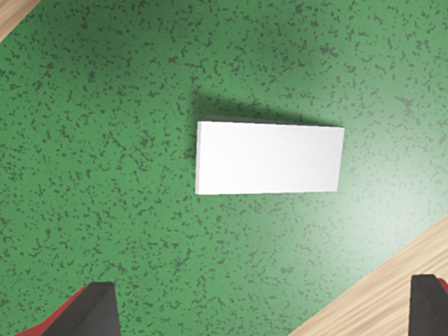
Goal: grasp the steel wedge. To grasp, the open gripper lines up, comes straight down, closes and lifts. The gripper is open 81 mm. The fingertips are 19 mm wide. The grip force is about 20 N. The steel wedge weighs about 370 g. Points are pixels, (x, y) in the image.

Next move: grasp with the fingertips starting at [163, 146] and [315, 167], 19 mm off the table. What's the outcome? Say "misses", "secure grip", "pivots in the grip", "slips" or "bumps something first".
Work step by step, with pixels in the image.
Way in: clear.
The fingers overlap it by 11 mm from their tips.
They meet a corner or a slope.
That's too steep for friction to hold.
Answer: slips
